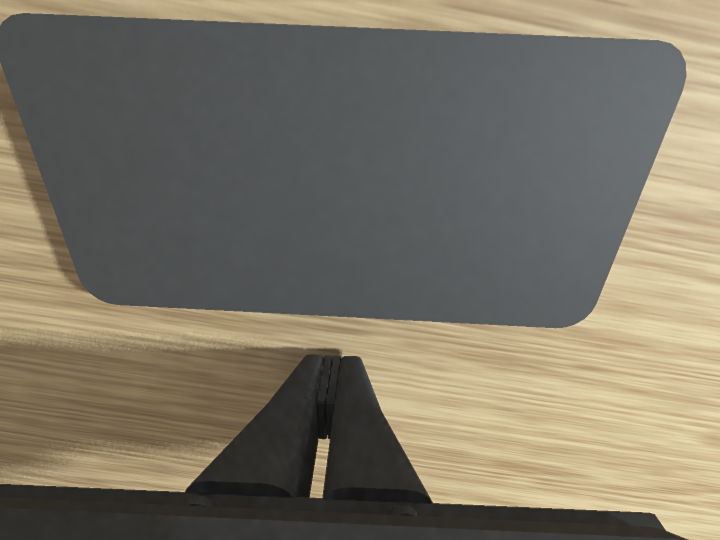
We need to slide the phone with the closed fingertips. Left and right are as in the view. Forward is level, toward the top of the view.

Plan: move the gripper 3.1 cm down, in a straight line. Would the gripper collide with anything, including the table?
Yes
